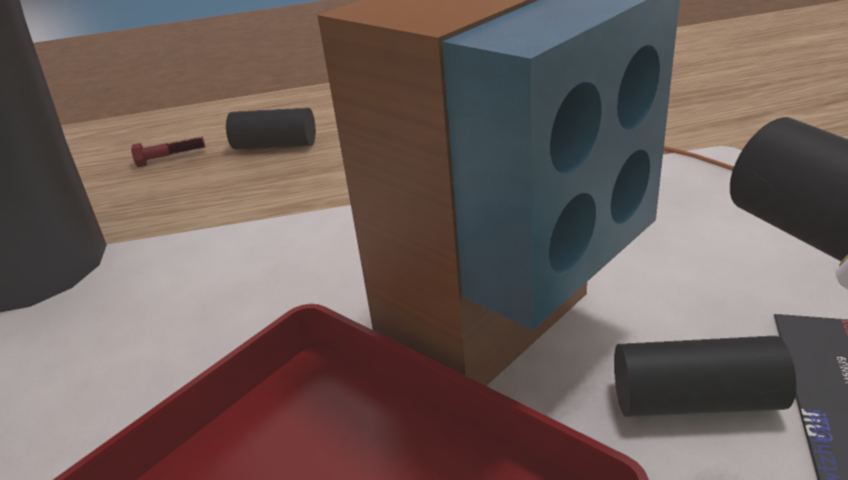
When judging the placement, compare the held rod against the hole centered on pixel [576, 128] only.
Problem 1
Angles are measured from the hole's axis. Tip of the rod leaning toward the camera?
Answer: No
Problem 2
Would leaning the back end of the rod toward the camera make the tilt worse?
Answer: Yes
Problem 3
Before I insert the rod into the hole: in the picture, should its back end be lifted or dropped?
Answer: Lifted
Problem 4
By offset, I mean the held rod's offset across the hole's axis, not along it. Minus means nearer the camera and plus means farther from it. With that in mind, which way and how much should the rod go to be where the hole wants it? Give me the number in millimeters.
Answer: -14.2 mm
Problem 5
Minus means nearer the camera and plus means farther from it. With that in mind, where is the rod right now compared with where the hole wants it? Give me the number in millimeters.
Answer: +14.2 mm
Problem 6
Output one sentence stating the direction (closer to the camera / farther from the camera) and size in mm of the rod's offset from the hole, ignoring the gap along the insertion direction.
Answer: The rod is 14.2 mm farther from the camera.
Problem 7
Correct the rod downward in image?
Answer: Yes
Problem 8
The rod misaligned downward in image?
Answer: No
